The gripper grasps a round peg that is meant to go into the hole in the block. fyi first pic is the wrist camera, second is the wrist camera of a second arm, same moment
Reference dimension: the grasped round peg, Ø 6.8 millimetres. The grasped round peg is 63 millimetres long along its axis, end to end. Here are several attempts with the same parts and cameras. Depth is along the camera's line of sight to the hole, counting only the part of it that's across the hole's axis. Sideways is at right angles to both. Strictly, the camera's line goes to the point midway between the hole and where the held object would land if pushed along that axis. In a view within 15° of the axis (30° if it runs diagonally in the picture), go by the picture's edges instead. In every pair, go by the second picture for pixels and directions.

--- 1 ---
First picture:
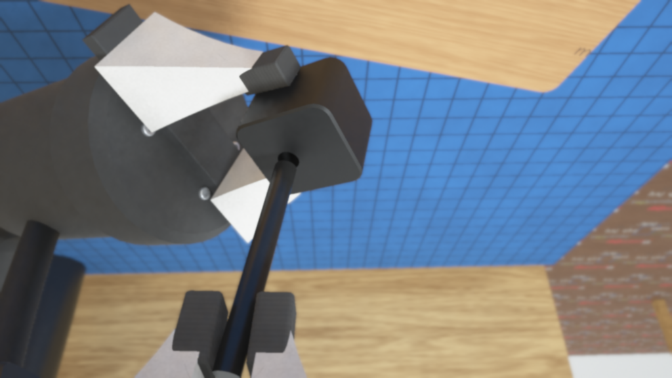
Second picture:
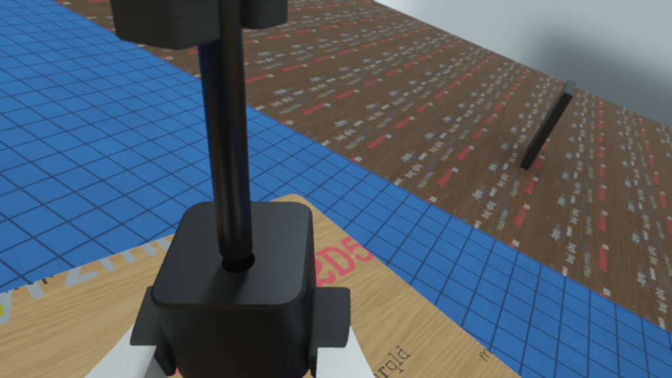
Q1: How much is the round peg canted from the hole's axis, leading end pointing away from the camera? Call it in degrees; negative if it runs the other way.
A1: 2

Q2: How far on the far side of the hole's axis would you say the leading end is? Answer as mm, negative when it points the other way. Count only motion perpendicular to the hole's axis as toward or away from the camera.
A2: 0.0

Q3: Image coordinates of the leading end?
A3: x=236, y=248

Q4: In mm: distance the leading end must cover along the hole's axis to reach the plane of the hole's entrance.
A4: 3.6 mm

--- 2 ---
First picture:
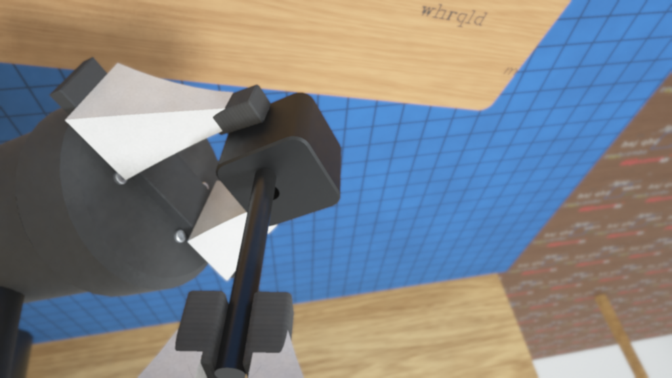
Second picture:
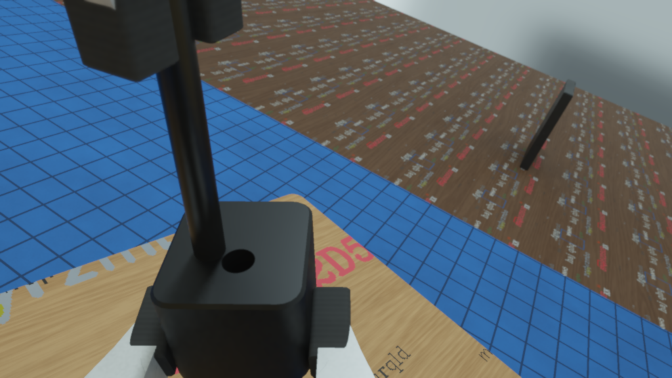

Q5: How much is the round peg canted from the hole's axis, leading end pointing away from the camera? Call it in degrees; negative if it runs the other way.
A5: 2

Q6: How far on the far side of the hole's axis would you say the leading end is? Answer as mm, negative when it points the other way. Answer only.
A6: 5.0

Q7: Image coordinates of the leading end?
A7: x=209, y=249

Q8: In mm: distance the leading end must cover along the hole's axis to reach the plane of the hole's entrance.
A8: 0.4 mm

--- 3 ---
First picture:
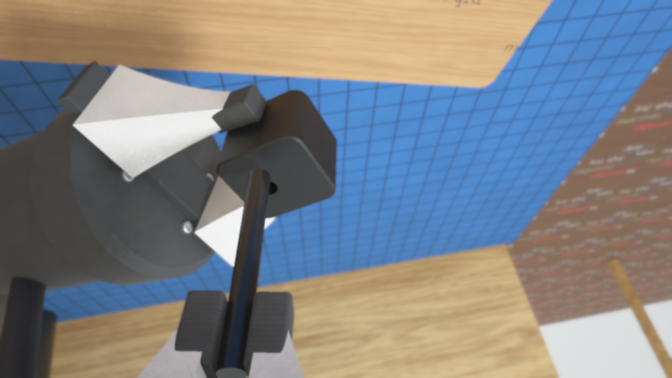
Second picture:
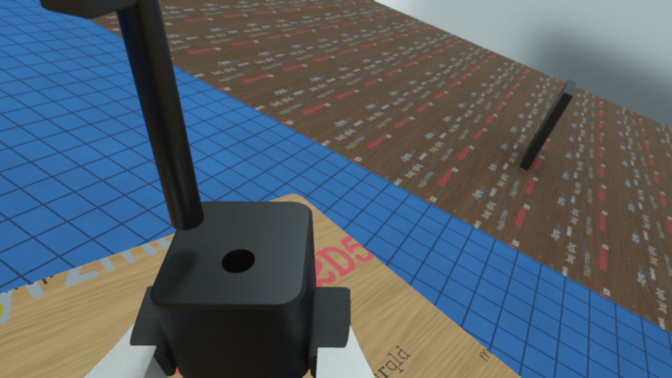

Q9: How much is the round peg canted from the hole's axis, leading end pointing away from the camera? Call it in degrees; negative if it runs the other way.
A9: -1

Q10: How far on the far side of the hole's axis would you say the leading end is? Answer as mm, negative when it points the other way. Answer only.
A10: 8.7

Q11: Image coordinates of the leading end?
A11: x=187, y=219

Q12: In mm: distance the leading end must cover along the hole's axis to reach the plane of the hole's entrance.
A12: 6.8 mm
